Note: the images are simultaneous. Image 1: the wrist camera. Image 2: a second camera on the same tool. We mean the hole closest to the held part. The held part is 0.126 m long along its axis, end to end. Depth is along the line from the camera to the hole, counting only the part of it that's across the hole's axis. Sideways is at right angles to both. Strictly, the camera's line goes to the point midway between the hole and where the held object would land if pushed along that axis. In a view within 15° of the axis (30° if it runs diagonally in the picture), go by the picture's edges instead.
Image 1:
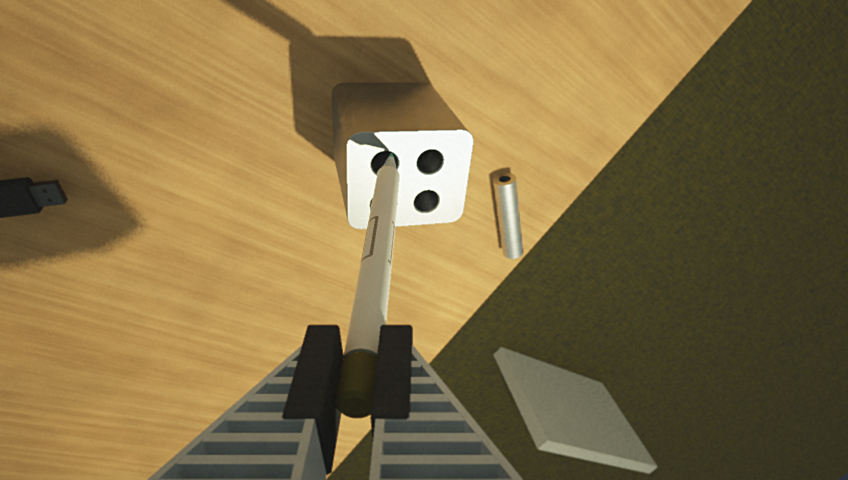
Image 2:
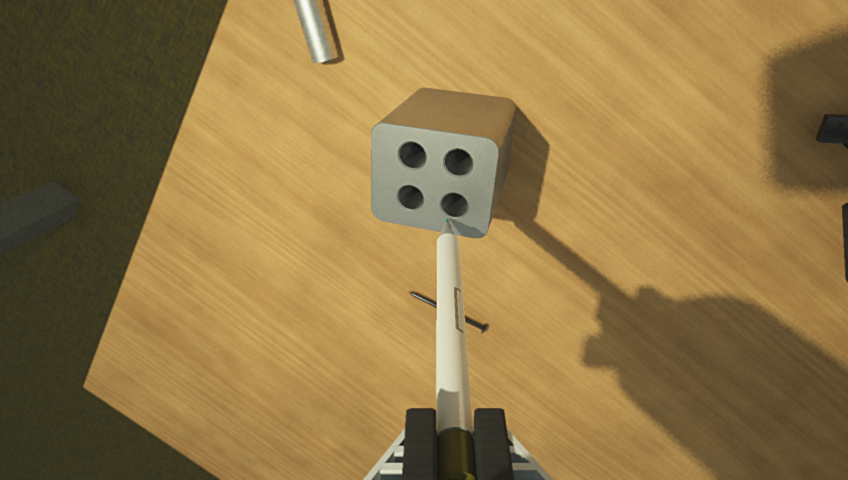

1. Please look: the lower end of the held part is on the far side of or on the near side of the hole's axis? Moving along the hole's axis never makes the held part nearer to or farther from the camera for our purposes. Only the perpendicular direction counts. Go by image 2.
Far side
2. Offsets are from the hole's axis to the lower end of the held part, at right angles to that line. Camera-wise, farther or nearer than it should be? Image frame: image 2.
Farther
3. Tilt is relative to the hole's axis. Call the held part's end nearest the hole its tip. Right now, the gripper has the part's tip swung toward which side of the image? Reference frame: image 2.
Left
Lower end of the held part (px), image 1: [391, 154]
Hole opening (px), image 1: [385, 164]
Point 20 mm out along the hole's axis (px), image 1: [394, 186]
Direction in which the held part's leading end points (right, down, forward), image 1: [0.00, -0.56, 0.83]
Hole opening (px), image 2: [454, 205]
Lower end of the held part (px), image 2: [447, 219]
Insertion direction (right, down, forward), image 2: [0.27, -0.48, 0.84]
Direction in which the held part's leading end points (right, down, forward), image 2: [0.02, -0.50, 0.86]
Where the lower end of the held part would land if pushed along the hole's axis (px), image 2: [448, 216]
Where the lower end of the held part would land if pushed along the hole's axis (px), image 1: [390, 151]
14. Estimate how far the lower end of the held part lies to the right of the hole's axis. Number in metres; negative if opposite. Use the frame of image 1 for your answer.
0.0043
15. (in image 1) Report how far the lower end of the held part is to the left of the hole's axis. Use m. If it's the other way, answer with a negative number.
-0.0043
